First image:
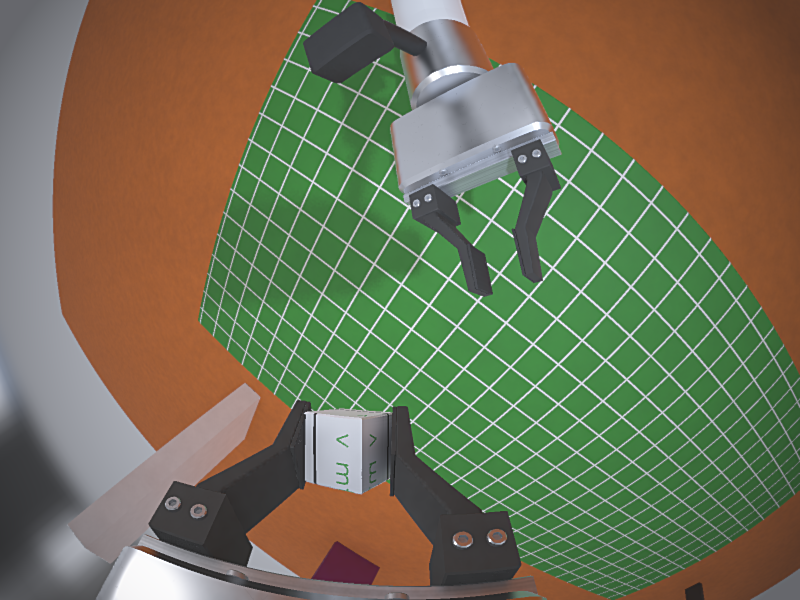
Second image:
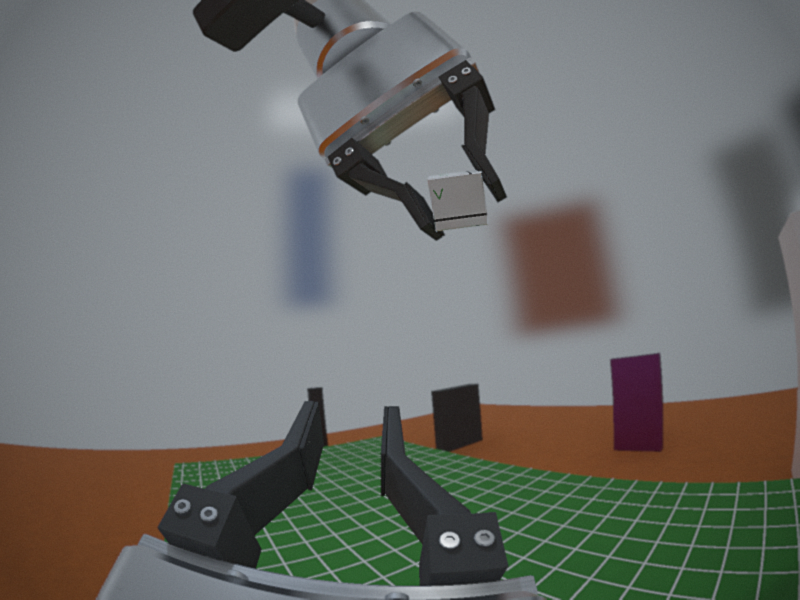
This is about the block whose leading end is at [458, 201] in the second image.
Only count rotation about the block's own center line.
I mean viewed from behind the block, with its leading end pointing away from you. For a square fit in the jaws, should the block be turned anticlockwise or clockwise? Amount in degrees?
25° clockwise
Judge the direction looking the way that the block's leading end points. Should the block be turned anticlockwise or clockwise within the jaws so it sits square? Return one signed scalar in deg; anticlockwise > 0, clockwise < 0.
-25
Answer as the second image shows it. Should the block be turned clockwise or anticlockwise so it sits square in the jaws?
Anticlockwise
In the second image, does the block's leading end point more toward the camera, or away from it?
Toward
